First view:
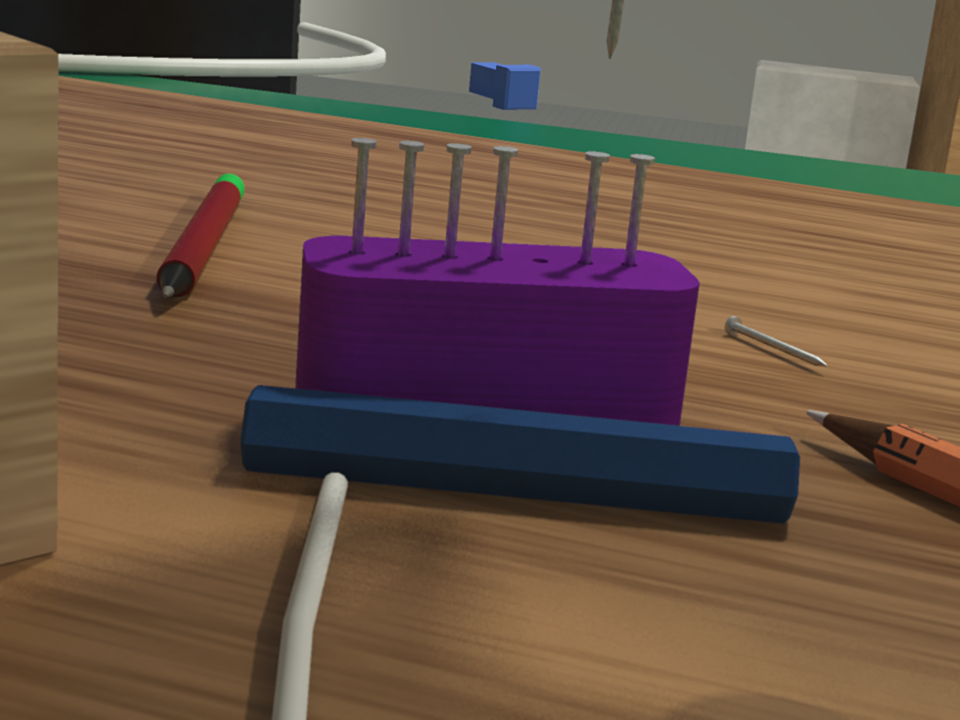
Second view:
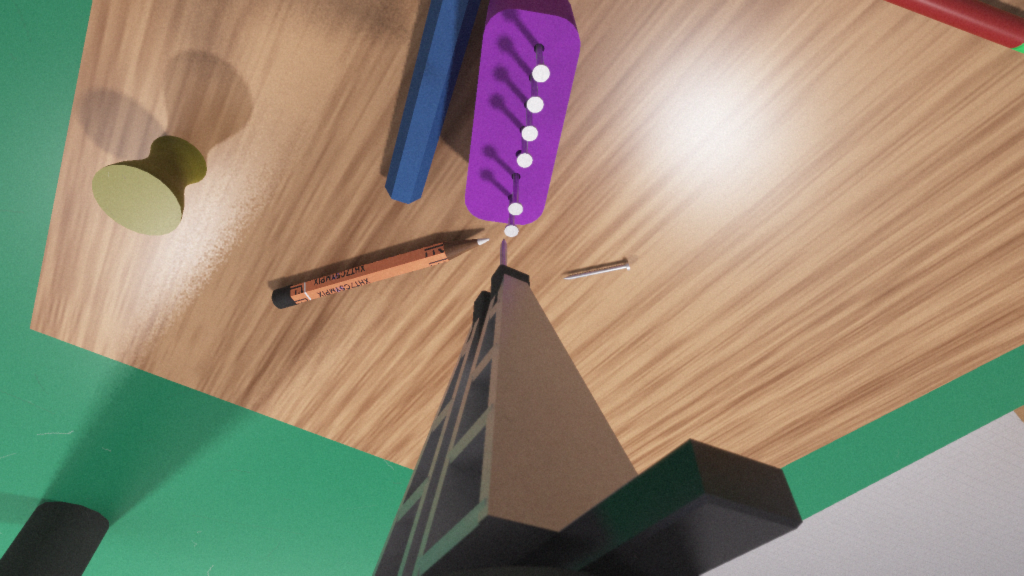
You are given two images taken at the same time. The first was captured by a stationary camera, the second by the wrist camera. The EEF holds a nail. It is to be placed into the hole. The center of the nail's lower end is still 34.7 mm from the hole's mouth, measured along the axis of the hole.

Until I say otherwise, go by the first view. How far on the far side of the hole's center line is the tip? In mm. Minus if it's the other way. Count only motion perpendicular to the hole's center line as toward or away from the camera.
-1.3
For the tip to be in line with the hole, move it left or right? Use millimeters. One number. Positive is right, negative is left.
-7.7
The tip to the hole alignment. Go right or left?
left
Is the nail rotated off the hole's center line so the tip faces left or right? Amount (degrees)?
2 degrees left
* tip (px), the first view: (609, 59)
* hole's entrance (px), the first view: (540, 260)
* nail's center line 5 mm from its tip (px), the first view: (614, 27)
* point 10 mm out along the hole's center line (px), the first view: (546, 202)
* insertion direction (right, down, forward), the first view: [-0.09, 0.94, 0.32]
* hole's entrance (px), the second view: (520, 154)
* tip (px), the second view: (503, 238)
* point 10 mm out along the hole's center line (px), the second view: (520, 170)
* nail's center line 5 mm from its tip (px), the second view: (503, 250)
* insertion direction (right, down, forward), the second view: [0.01, -0.65, 0.76]
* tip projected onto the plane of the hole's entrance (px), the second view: (506, 173)
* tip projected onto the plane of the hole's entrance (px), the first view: (585, 267)
